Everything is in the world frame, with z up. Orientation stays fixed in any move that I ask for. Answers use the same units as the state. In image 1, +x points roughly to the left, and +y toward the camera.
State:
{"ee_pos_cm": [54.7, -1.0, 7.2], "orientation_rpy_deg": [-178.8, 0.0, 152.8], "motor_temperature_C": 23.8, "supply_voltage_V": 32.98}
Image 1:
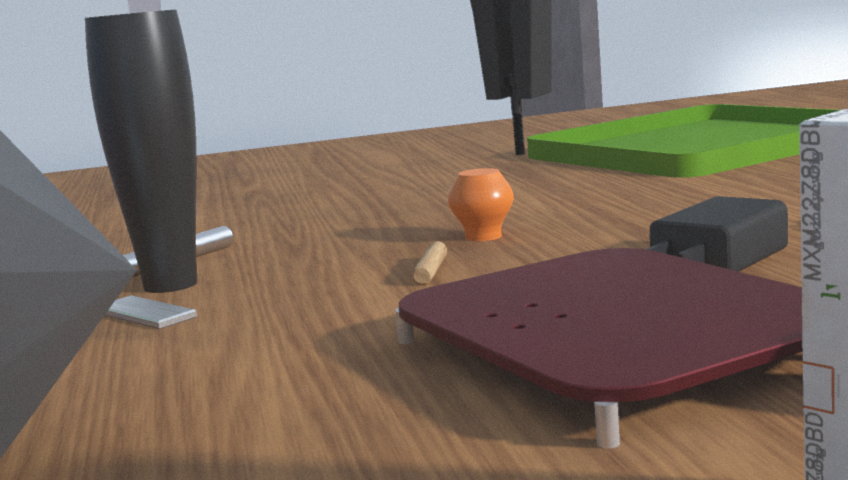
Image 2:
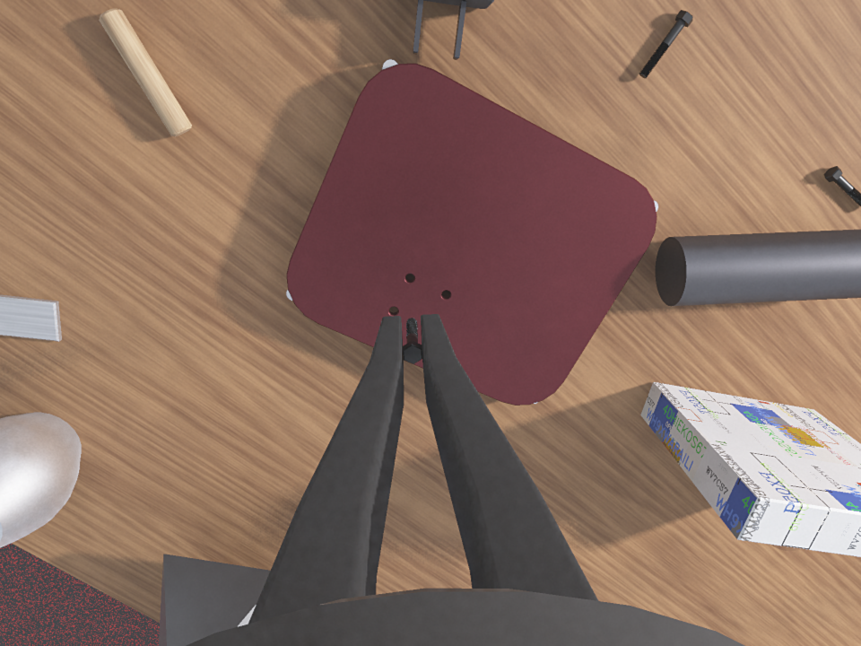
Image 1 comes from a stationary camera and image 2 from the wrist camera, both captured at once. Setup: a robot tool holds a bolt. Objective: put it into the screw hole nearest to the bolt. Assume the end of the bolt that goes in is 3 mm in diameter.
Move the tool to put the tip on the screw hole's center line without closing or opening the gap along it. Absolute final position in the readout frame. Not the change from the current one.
[54.7, -1.0, 7.2]
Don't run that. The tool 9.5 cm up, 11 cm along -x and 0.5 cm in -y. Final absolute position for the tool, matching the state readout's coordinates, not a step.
[43.7, -1.5, 16.7]
